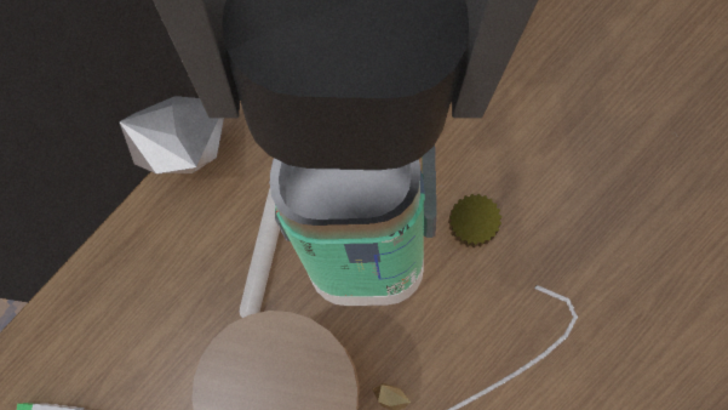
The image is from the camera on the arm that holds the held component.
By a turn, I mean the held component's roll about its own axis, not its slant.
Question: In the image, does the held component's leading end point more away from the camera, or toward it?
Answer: Away
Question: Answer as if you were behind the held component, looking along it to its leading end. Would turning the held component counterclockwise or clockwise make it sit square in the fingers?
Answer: Counterclockwise
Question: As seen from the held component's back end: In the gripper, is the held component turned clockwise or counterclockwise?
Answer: Clockwise
